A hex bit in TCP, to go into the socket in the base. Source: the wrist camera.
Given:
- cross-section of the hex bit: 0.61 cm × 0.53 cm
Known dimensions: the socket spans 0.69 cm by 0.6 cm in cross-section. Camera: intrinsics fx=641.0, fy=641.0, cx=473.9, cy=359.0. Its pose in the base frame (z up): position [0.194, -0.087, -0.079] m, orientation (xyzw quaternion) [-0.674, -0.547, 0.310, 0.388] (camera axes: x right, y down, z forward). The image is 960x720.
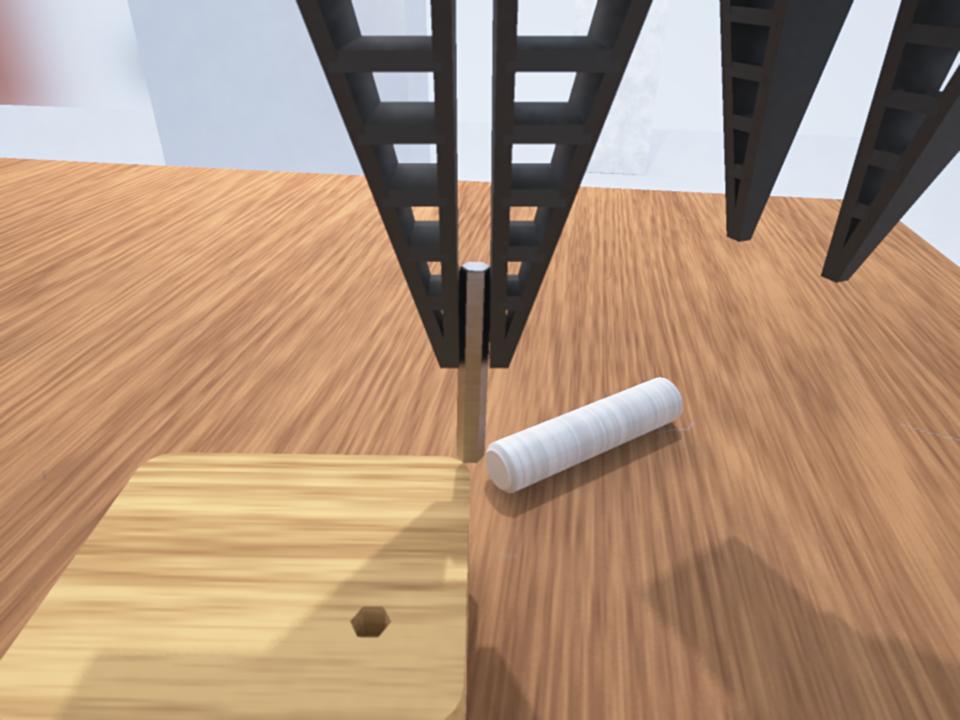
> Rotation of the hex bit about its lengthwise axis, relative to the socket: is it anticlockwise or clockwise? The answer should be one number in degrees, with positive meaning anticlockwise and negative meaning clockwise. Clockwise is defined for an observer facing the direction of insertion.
1

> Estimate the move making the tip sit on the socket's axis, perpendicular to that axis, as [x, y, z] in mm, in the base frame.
[35.8, -24.3, 0.0]

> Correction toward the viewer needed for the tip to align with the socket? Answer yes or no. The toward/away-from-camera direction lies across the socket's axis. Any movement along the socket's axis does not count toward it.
yes

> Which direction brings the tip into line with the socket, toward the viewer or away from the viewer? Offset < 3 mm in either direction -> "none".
toward

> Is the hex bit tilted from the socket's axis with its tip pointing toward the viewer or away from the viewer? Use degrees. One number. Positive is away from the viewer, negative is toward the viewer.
-2

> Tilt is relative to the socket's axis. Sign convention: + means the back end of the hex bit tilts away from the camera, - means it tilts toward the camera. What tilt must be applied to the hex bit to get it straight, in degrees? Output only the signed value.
-2

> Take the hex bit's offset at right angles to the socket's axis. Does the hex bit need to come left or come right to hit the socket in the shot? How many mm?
Left, 20.0 mm

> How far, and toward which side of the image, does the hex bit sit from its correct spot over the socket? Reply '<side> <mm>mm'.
right 20.0mm

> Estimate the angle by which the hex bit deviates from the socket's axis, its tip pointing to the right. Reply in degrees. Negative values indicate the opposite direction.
-1
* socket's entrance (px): [370, 621]
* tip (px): [470, 456]
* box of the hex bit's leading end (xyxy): [457, 449, 483, 464]
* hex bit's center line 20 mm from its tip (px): [472, 376]
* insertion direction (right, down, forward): [-0.01, 0.86, 0.51]
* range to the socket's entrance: 11.6 cm
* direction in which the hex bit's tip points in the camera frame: [-0.03, 0.88, 0.47]
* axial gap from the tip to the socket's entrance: 2.3 mm
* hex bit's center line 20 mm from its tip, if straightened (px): [470, 378]
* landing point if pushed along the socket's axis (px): [470, 464]
